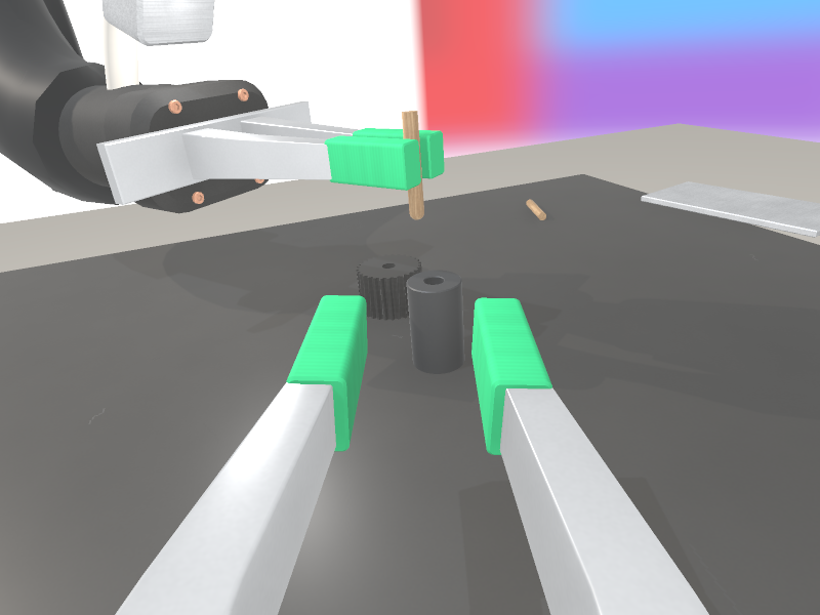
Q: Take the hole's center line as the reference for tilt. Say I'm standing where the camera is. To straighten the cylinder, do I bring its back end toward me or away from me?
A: Toward

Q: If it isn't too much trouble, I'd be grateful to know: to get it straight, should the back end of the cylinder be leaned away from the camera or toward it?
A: Toward

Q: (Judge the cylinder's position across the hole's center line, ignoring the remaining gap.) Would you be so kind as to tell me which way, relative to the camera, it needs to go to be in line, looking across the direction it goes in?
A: Toward the camera

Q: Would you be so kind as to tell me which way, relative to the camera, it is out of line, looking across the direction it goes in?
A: Away from the camera

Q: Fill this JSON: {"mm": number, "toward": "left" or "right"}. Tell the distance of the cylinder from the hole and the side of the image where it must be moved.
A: {"mm": 4.5, "toward": "right"}

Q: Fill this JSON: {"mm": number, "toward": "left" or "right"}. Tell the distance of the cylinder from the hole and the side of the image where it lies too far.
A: {"mm": 4.5, "toward": "left"}

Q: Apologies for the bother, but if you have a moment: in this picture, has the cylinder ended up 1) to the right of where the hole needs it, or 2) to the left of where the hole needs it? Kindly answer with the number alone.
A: 2
